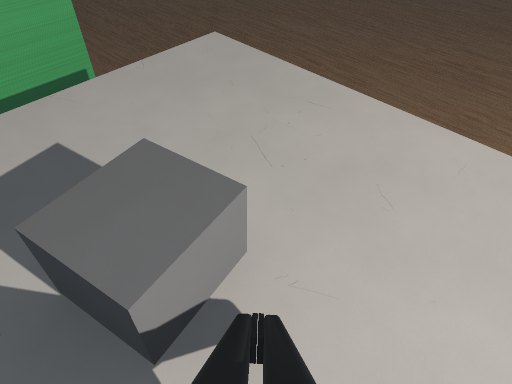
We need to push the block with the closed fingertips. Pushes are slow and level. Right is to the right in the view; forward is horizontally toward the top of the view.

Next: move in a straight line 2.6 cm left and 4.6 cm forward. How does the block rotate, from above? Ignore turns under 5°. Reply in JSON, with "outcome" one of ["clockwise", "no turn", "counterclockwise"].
{"outcome": "counterclockwise"}

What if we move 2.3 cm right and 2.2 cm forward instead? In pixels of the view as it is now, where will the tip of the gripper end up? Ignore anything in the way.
(312, 275)

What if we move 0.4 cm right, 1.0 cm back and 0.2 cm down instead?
(269, 355)
